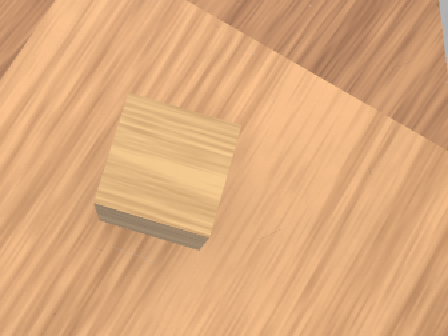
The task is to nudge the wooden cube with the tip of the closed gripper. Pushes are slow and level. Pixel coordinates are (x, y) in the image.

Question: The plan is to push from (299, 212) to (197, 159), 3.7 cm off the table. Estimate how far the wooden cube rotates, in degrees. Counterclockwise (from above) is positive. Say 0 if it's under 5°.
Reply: 23
